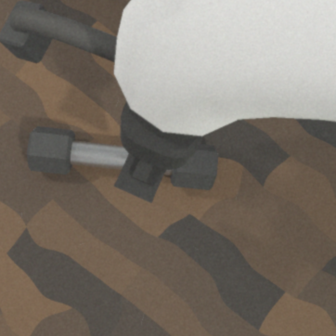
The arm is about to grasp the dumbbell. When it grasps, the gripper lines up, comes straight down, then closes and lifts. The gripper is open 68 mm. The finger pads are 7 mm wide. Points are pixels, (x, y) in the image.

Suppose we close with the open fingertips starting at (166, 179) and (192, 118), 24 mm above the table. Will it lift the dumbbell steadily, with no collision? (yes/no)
no
